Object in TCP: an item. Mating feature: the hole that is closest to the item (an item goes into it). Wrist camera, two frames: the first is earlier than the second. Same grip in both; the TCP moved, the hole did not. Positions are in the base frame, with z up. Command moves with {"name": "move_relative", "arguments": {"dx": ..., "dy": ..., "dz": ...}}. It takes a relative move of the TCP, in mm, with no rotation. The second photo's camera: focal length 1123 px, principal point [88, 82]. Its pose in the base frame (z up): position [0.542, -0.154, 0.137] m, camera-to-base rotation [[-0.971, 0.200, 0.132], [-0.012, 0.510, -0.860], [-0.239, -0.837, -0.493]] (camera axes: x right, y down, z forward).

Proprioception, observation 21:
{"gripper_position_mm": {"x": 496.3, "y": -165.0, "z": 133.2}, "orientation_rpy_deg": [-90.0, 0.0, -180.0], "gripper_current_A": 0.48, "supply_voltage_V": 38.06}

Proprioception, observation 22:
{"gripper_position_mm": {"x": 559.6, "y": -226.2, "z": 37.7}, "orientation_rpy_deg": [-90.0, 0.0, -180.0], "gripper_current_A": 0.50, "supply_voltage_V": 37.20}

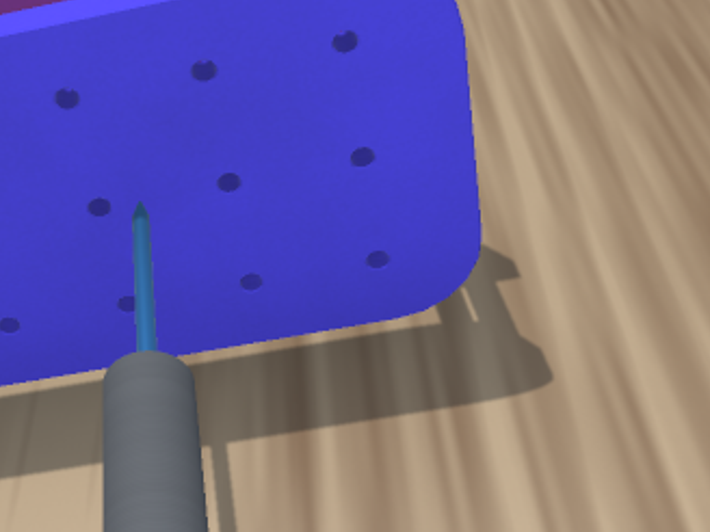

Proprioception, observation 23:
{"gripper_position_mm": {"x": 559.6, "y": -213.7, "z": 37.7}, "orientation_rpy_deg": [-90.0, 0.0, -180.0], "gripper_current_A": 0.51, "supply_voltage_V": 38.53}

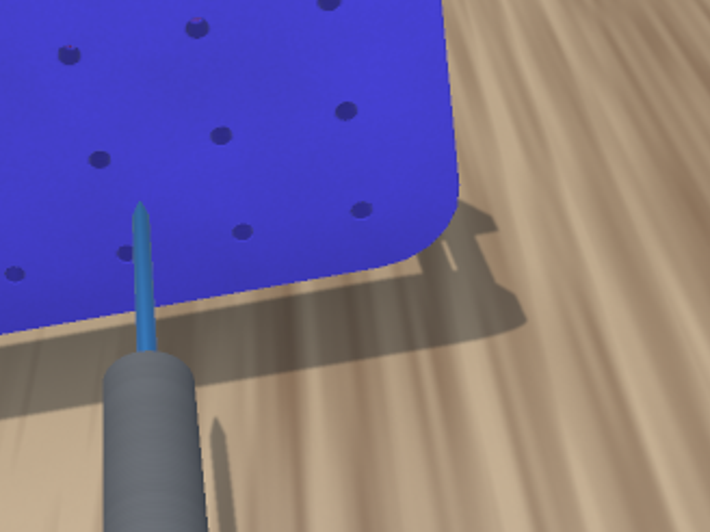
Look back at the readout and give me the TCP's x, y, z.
{"x": 559.6, "y": -213.7, "z": 37.7}
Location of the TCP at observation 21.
{"x": 496.3, "y": -165.0, "z": 133.2}
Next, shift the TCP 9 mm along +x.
{"name": "move_relative", "arguments": {"dx": 9.0, "dy": 0.0, "dz": 0.0}}
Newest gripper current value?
0.51 A
